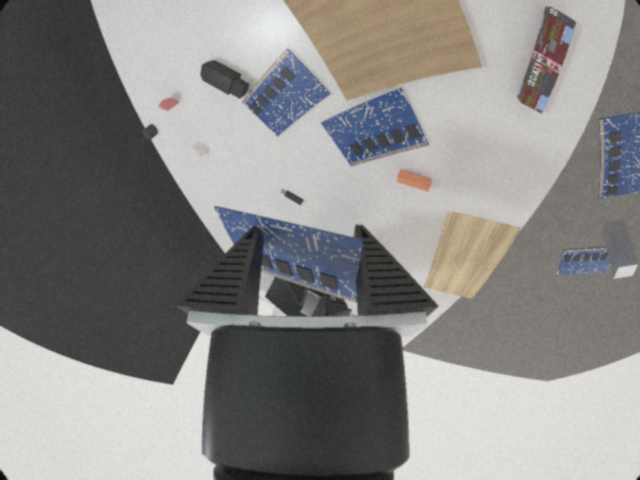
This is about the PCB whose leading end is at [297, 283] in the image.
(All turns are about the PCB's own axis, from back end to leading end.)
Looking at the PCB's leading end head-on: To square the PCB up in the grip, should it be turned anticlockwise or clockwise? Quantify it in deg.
clockwise, 23.9°
